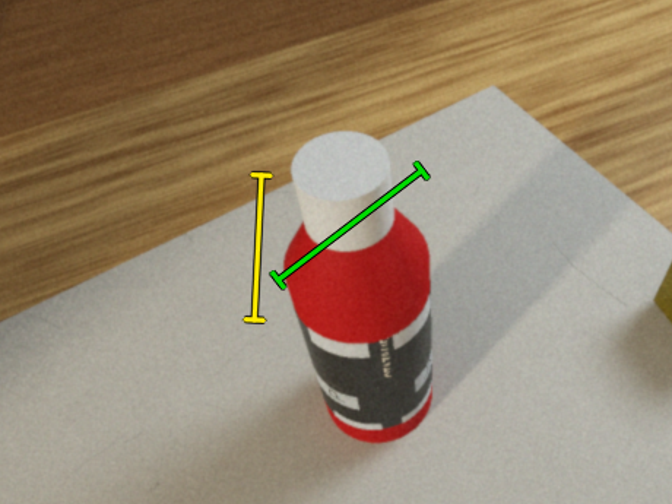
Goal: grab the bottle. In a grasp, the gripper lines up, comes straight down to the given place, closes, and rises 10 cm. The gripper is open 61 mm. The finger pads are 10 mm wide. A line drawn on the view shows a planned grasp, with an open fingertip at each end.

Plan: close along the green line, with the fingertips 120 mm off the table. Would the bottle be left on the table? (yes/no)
no
